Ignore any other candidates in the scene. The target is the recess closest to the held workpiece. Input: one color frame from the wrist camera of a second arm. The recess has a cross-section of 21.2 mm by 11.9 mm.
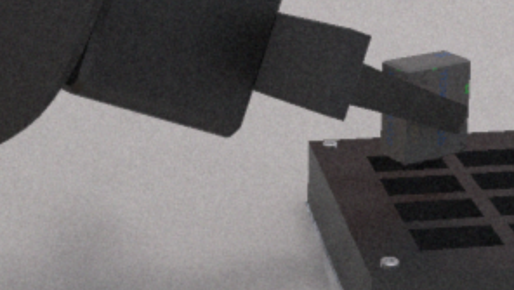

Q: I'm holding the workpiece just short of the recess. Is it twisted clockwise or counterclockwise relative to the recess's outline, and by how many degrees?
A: Counterclockwise, 23 degrees.
